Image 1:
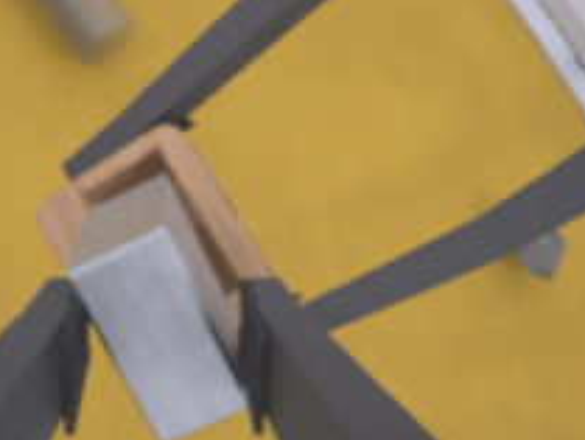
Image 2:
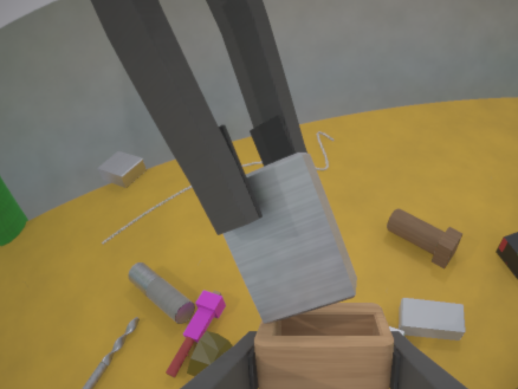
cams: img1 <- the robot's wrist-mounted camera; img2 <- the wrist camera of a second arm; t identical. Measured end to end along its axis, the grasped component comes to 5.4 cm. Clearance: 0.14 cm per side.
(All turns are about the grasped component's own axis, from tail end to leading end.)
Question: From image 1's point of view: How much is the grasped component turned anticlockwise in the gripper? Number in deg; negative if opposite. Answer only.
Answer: 26
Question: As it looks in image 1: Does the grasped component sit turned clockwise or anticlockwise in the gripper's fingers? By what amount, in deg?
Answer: Anticlockwise, 26 deg
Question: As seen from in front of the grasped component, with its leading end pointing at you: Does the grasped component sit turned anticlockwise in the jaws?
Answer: No
